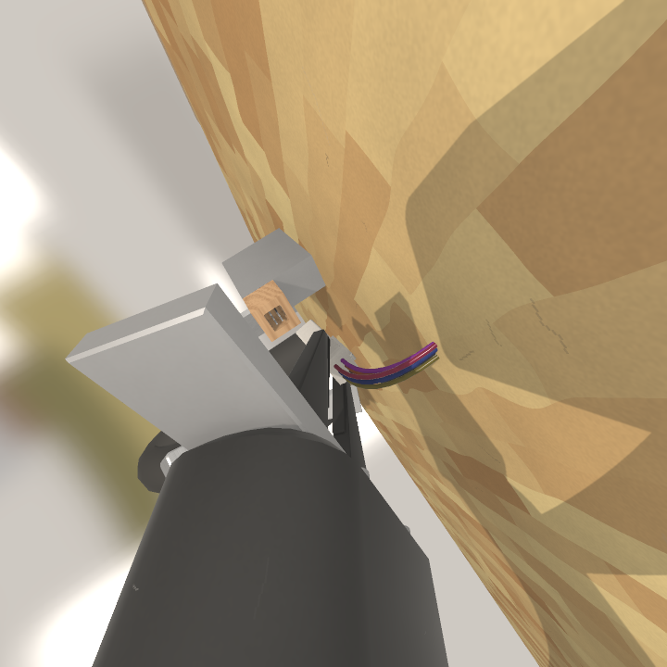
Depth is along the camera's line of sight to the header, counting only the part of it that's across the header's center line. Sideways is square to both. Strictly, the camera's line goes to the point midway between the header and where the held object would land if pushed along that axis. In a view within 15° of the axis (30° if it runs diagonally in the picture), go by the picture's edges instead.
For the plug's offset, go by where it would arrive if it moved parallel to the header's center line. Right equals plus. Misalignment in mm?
7.5 mm
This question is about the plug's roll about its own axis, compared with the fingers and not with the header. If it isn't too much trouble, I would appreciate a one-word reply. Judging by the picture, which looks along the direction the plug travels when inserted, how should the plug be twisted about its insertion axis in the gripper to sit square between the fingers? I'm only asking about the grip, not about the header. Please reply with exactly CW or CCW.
CW
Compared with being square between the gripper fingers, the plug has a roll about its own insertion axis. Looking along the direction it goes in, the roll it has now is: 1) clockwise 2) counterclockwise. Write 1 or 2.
2
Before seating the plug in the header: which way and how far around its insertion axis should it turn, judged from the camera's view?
clockwise 7°
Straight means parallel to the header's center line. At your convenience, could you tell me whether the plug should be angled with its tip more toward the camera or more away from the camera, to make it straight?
Toward
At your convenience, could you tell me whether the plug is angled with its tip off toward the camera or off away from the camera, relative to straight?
Away
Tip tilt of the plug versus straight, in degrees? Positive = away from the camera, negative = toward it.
+6°
